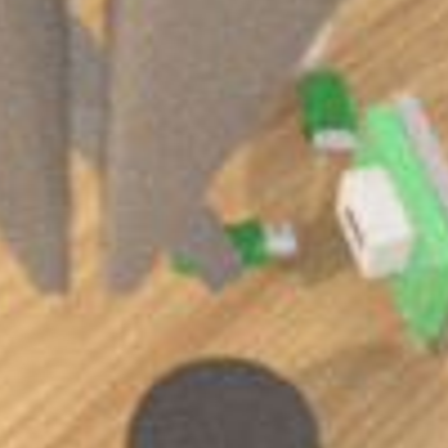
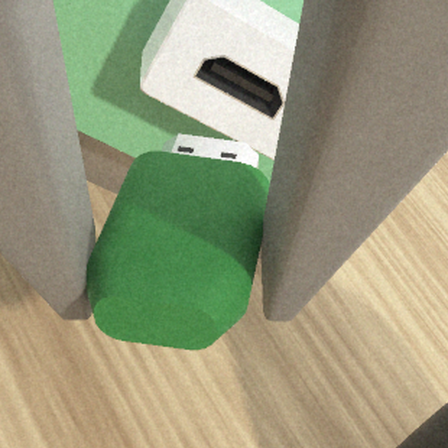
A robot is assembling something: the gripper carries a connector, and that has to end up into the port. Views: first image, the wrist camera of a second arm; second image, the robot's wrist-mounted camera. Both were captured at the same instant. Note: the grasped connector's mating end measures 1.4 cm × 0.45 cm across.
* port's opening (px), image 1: (354, 226)
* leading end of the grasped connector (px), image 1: (293, 236)
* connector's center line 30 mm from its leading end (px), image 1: (198, 251)
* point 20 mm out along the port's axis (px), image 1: (292, 240)
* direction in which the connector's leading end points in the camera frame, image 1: [0.99, -0.15, -0.04]
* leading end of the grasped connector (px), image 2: (211, 150)
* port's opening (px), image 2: (242, 84)
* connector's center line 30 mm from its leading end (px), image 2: (170, 278)
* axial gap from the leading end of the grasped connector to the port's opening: 18.2 mm
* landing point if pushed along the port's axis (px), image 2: (208, 93)
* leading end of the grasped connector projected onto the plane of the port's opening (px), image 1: (348, 223)
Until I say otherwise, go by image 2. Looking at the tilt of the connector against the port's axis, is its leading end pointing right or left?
right
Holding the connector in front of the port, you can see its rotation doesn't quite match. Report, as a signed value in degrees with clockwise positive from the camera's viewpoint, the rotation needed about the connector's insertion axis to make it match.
+28 degrees
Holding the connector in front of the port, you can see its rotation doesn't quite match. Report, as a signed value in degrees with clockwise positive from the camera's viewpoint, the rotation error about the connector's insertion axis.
-28 degrees
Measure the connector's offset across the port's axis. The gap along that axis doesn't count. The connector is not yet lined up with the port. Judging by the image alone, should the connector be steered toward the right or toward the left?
Toward the right
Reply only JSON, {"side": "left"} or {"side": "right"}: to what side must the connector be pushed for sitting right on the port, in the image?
{"side": "right"}
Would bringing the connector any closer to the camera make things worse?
No
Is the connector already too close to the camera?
No
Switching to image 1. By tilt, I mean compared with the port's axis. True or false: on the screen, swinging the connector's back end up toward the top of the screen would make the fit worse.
True
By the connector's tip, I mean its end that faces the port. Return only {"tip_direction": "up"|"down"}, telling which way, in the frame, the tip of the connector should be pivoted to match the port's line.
{"tip_direction": "up"}
